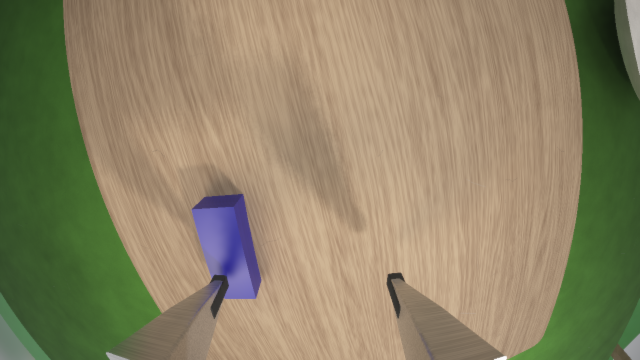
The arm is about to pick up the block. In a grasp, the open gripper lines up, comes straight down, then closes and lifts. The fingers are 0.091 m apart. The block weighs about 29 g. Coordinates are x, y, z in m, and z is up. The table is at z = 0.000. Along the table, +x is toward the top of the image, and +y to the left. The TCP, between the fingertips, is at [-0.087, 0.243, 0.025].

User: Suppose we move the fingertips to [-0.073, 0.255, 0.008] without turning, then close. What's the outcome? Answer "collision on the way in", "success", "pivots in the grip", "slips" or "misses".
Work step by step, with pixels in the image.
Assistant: Open fingertips: [214, 245] and [364, 244]
Their height above the table: 0.008 m
Way in: a finger hits the block at [209, 260].
Answer: collision on the way in
